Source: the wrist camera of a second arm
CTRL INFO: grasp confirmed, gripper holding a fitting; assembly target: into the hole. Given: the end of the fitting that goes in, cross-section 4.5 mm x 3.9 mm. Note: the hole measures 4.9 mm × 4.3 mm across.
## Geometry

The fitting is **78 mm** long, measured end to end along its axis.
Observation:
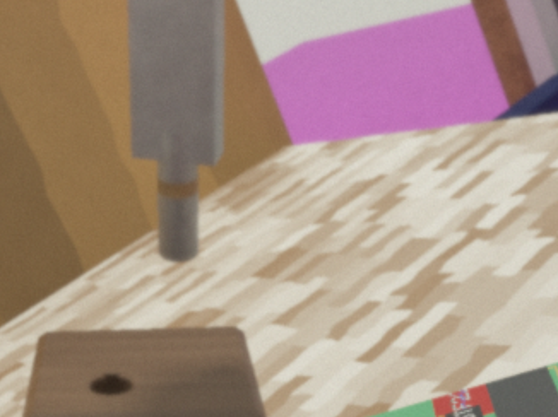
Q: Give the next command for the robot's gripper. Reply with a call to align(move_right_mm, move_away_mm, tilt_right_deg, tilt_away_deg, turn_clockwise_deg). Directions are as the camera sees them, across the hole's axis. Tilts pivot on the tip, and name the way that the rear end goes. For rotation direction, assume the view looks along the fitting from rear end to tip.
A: align(-7.0, -2.0, 0, 10, -18)

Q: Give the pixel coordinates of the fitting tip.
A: x=178, y=253

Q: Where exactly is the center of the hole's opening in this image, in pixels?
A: x=111, y=384

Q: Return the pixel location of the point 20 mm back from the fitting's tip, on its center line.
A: x=176, y=60

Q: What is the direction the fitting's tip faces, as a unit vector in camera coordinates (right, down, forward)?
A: [0.02, 0.93, 0.36]
